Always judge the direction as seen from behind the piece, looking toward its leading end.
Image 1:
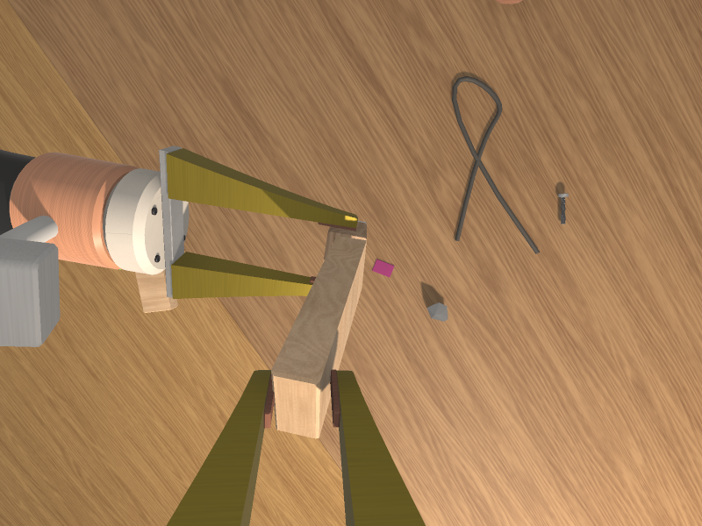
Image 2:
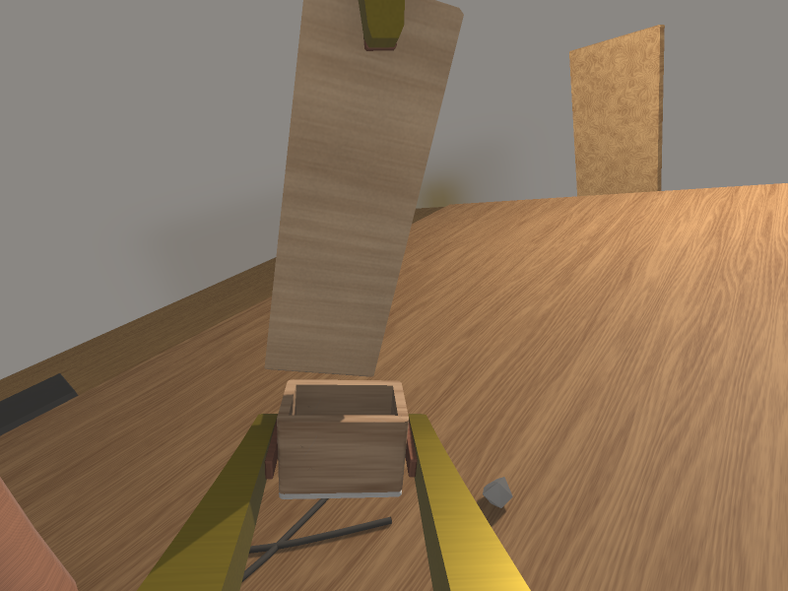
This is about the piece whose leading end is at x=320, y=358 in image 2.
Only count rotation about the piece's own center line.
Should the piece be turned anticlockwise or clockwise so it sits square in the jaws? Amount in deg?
2 degrees clockwise
